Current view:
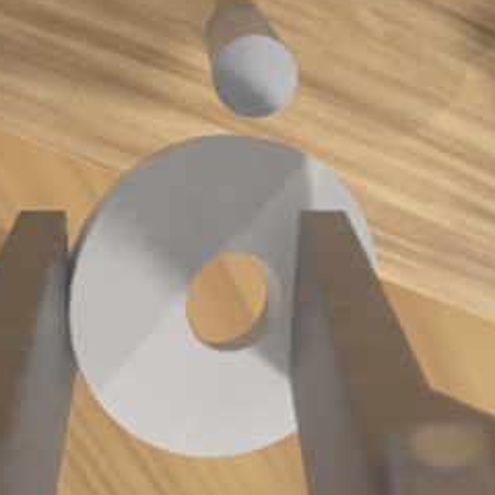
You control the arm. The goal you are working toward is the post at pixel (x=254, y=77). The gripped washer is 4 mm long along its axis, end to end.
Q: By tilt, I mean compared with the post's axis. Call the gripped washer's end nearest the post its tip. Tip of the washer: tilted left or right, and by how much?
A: Left by 21°
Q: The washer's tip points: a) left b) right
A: a
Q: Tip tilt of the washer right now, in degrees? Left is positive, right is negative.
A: +21°
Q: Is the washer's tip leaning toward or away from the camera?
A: It's leaning away from the camera.
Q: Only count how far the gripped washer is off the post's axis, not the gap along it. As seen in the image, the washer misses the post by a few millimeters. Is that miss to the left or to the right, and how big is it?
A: To the left, 8.5 mm
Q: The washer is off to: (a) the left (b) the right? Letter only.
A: a
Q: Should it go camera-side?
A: Yes.
